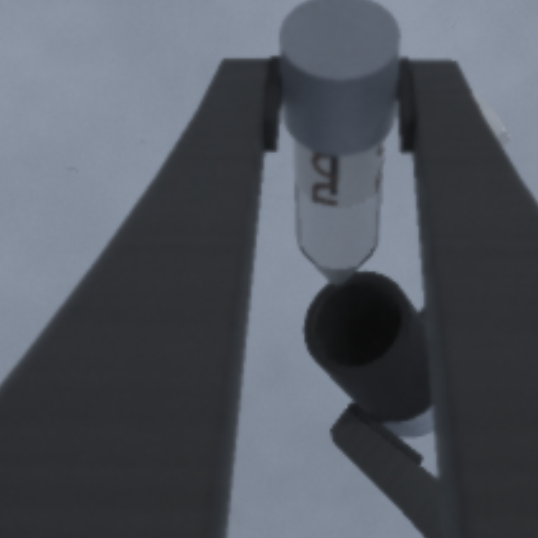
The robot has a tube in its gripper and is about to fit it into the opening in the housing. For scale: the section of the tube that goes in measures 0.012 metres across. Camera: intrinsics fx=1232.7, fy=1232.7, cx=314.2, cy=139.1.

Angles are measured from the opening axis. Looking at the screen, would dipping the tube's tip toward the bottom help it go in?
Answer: No

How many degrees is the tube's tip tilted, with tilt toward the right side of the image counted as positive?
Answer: -19.1°

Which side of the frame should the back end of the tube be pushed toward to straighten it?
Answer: Left

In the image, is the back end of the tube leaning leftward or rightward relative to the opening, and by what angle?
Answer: Rightward, 19.1°

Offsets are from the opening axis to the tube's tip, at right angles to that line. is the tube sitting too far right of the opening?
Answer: yes

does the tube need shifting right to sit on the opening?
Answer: no

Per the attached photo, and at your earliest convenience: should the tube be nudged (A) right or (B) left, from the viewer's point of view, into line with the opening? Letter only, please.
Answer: B
